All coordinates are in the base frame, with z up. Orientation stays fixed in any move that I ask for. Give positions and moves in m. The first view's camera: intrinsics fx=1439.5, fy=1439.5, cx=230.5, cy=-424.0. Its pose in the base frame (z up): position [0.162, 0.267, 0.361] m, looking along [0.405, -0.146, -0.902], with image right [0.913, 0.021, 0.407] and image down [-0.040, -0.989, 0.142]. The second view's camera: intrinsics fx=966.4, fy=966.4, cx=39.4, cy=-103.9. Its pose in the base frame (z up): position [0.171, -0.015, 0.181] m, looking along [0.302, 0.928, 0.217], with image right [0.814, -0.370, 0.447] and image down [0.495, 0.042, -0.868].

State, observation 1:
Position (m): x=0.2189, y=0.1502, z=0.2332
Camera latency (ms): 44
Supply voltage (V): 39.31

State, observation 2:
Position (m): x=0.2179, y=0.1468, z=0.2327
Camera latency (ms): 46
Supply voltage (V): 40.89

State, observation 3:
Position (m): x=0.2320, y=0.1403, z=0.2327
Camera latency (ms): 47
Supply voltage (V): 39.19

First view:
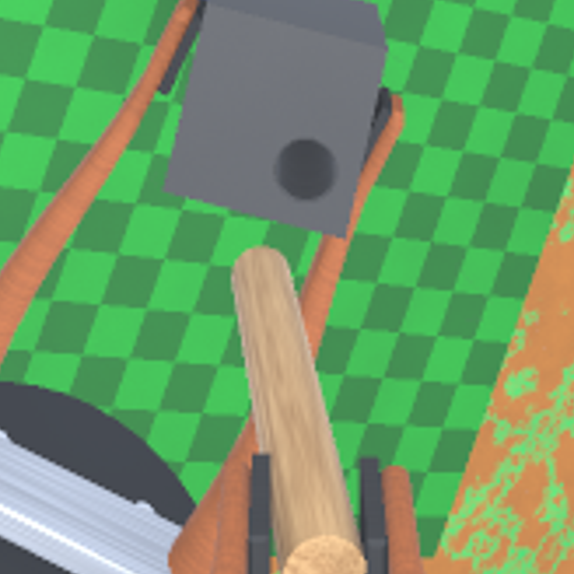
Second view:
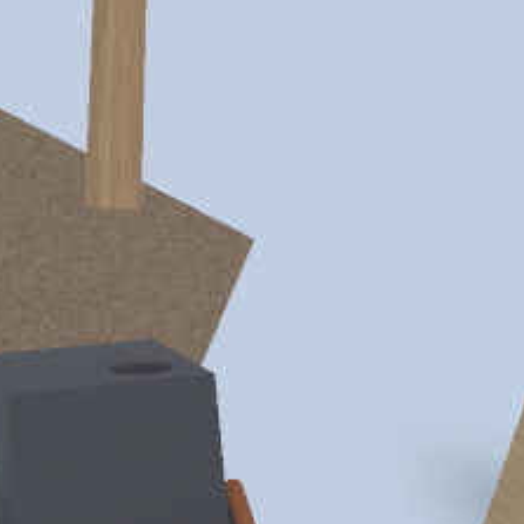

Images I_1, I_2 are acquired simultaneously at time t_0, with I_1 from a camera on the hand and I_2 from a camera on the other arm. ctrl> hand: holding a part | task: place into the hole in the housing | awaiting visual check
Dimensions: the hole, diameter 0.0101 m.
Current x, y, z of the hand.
x=0.2320, y=0.1403, z=0.2327
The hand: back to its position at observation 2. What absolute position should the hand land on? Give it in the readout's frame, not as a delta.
x=0.2179, y=0.1468, z=0.2327
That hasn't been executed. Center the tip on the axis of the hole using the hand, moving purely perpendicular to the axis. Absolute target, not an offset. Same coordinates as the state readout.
x=0.2389, y=0.1482, z=0.2342
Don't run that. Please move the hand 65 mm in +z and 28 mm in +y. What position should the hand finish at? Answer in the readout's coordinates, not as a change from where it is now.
x=0.2320, y=0.1683, z=0.2977
